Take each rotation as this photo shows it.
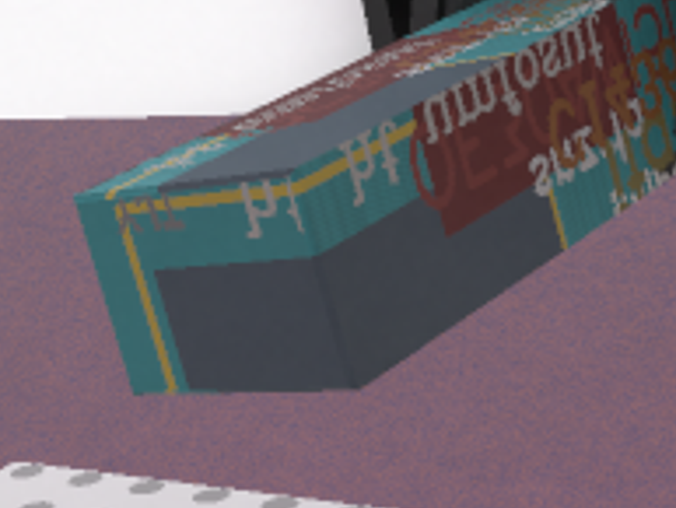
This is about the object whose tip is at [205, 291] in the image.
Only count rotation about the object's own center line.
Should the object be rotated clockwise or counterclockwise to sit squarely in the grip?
clockwise

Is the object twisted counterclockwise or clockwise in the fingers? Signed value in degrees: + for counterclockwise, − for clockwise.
8
